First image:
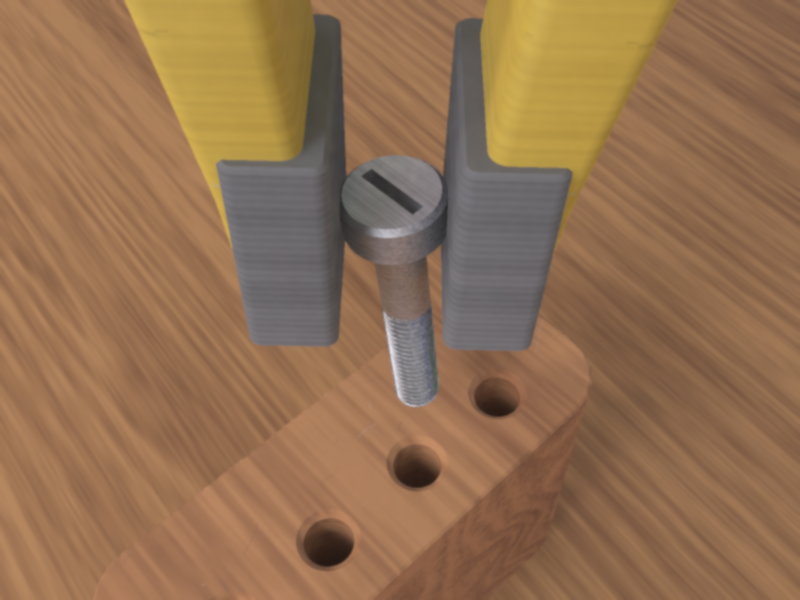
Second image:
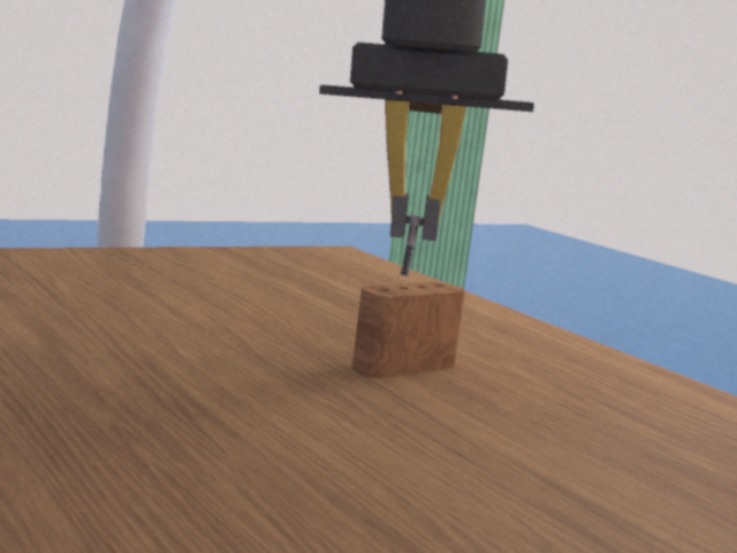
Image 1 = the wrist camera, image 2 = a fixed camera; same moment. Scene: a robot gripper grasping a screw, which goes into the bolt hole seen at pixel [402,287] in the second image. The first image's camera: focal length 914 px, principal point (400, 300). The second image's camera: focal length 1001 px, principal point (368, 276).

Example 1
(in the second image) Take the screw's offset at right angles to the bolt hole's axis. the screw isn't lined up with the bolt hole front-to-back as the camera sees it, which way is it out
forward, toward the camera
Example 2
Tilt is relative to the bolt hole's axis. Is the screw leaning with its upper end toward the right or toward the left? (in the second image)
Its upper end is leaning toward the right.
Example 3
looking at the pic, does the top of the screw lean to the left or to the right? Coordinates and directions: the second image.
right
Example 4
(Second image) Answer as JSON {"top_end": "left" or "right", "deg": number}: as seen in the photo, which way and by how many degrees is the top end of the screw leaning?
{"top_end": "right", "deg": 4}
